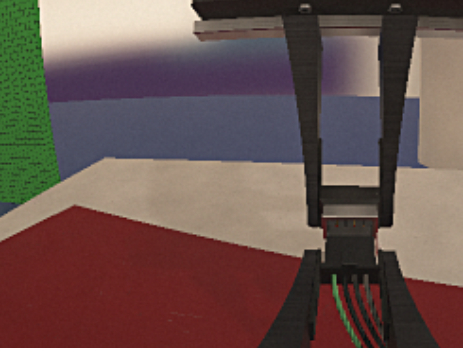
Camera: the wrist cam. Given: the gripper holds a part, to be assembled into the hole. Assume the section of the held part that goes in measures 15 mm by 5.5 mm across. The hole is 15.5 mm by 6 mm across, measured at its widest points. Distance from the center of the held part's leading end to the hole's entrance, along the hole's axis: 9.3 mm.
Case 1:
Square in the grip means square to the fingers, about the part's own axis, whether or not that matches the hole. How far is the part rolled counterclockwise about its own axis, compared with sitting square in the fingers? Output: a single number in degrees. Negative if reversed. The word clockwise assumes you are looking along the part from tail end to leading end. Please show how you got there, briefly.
Across its leading end, its midline runs from [326, 242] to [373, 242]
Square in the fingers, that would run from [326, 242] to [373, 242]
So it's rolled about 0°
Final answer: 0
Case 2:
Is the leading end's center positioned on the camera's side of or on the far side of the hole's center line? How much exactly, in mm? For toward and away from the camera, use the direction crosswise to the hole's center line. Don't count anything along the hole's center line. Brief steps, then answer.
Leading end at [349, 242], hole at [350, 228]
Gap along the axis ≈ 9.3 mm
Pushed straight in, it lands at [350, 228]
Its miss has a component of 0.1 px away from the camera
Scale that way ≈ 2.63 px/mm
Offset = 0.1 / 2.63 = 0.0 mm
Final answer: 0.0 mm
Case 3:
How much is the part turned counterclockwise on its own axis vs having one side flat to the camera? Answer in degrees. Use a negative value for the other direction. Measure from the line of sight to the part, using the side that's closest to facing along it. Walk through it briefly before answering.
Across its leading end, its midline runs from [326, 242] to [373, 242]
Square to the camera, that would run from [326, 242] to [373, 242]
So it's rolled about 0°
Final answer: 0
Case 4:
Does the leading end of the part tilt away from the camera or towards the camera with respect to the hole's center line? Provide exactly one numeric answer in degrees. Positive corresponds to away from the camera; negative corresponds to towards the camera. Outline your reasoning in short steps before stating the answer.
Leading end at [349, 242]
10 mm back along its center line: [349, 260]
If it were straight, that would be at [349, 260]
The difference has a component of 0.0 px away from the camera
At about 2.83 px/mm, that's 0.0 / 2.83 = 0.0 mm
Its tail end leans asin(0.0 / 10) = 0° that way
Final answer: 0
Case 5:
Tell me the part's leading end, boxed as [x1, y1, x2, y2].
[326, 235, 373, 250]
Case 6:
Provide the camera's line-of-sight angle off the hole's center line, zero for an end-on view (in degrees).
29°
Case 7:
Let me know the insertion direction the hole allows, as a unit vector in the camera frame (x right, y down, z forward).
[0.03, -0.39, 0.92]
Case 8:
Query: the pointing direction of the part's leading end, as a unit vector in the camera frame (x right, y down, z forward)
[0.03, -0.39, 0.92]
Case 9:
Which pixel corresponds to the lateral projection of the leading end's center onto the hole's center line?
[350, 242]
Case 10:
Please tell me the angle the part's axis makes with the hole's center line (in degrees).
0°
